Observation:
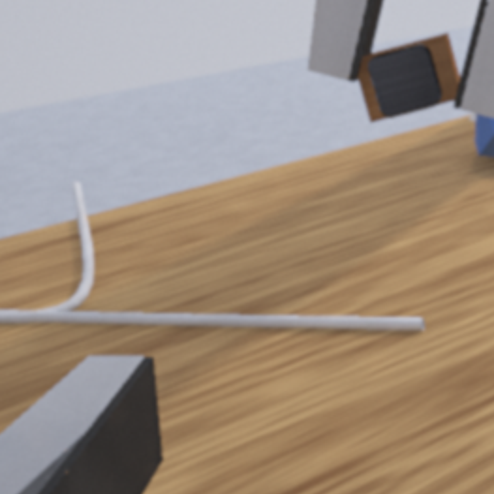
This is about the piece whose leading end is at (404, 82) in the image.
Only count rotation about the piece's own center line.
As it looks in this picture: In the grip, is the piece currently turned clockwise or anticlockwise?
anticlockwise
